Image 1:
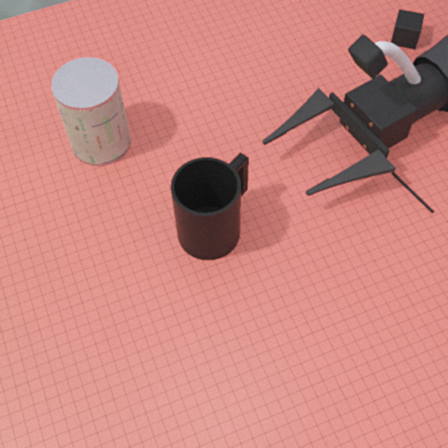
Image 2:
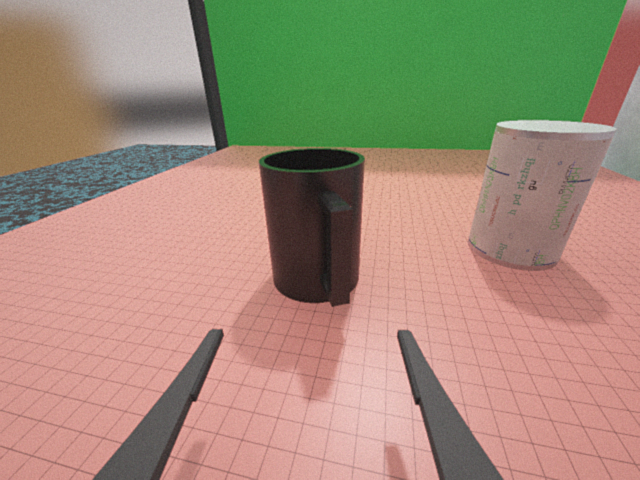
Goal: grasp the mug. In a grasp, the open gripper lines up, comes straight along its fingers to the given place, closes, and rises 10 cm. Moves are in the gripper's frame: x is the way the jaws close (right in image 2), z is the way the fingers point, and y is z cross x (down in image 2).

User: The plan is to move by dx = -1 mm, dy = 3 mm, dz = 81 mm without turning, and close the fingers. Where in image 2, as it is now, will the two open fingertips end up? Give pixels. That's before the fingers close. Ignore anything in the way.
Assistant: (259, 248) and (370, 247)

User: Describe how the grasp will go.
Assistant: It's held firmly, and lifts cleanly.
